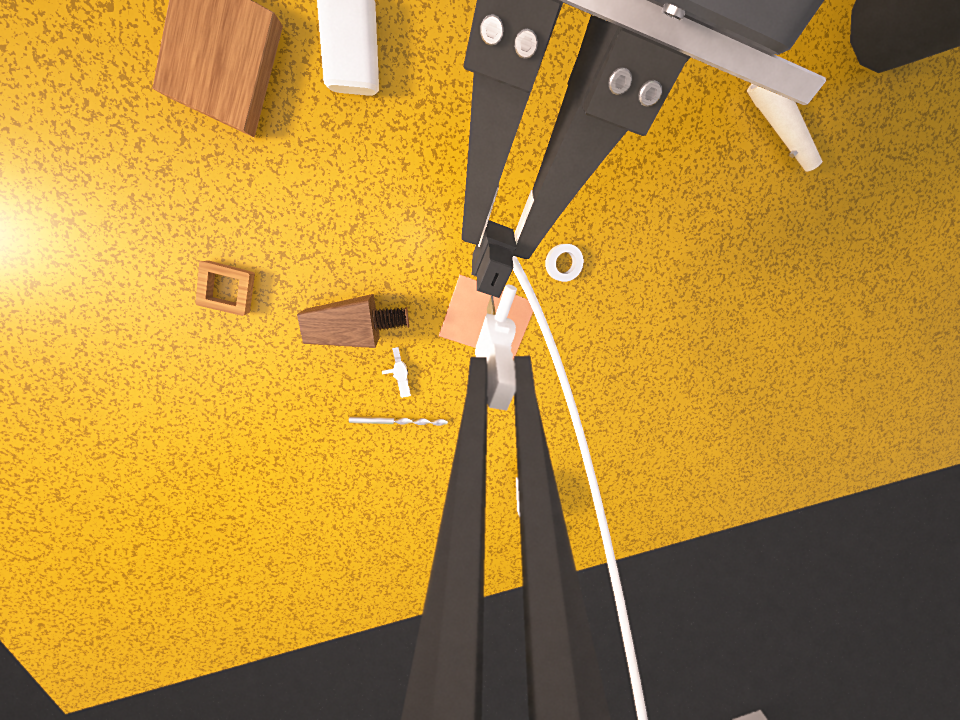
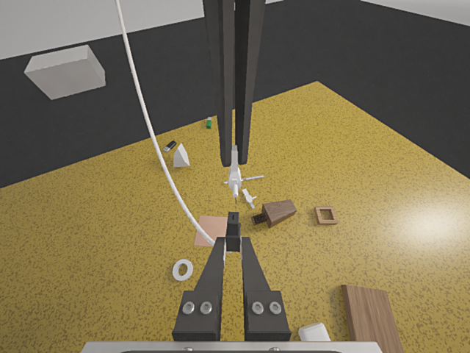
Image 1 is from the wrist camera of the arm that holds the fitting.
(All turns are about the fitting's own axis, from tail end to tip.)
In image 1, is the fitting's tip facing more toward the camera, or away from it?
away
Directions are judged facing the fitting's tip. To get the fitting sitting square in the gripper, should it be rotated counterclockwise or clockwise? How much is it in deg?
clockwise, 18 deg
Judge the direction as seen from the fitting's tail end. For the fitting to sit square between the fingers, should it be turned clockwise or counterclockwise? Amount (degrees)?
counterclockwise, 18 deg
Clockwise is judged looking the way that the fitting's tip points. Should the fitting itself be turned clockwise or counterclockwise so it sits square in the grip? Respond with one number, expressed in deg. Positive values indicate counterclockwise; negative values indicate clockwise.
+18
